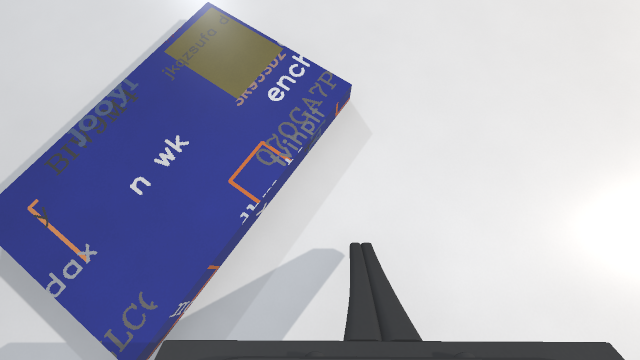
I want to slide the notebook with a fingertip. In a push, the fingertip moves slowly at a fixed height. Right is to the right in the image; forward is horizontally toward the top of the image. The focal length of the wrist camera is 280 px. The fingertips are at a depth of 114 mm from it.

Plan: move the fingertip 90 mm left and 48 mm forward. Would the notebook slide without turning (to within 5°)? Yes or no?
Yes

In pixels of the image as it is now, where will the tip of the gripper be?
(161, 139)

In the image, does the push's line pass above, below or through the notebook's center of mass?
Through it

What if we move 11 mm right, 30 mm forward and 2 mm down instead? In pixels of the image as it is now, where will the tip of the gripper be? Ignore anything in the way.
(382, 177)
